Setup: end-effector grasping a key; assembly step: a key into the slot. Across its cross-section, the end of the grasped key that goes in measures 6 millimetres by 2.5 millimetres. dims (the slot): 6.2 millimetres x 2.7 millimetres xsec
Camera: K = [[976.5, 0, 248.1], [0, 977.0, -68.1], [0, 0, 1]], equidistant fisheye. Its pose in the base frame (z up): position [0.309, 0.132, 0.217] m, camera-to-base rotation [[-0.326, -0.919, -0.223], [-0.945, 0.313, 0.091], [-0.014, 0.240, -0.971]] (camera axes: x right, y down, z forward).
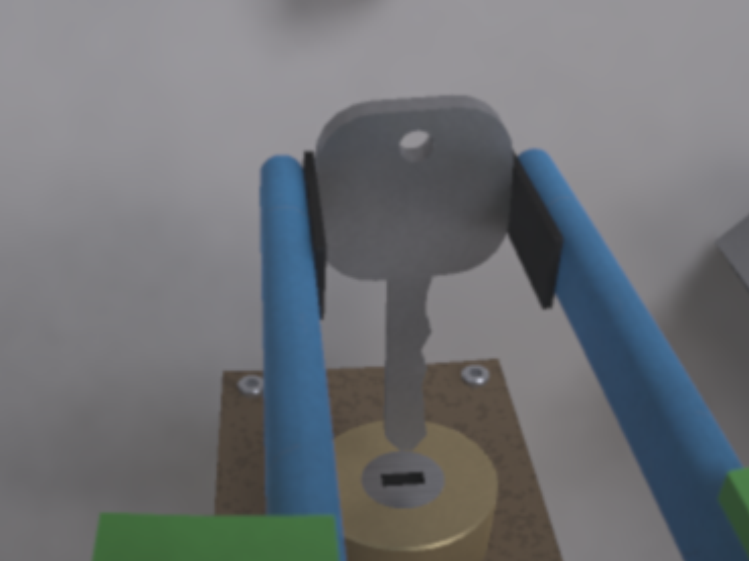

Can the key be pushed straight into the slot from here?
Not yet. Shift the key 0.8 mm closer to the camera. Then push it straight in.
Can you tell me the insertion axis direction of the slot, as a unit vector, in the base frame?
[-0.95, 0.30, 0.00]
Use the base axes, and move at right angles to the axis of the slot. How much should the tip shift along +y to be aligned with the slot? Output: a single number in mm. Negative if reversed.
0.0
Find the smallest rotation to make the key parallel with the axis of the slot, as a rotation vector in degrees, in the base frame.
[0, 1, -2]
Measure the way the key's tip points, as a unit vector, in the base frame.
[-0.96, 0.27, -0.02]
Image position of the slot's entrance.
(402, 479)
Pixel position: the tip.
(405, 444)
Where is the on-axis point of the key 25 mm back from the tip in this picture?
(410, 308)
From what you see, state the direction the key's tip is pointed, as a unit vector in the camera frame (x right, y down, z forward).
[0.06, 0.96, 0.26]
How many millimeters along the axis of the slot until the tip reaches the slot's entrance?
6.5 mm
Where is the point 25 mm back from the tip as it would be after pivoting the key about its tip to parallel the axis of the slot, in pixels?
(415, 305)
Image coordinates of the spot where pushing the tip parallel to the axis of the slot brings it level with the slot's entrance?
(402, 475)
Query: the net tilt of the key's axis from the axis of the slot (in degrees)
2
